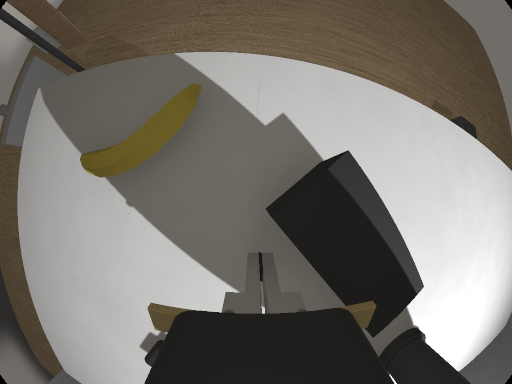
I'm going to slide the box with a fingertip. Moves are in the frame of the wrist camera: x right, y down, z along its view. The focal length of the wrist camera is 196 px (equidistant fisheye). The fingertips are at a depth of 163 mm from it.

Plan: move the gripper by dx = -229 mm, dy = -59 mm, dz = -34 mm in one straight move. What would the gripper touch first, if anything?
Nothing

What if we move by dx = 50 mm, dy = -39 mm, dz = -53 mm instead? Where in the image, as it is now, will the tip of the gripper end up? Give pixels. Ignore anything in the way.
(343, 222)

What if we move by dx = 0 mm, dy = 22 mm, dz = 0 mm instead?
(259, 280)
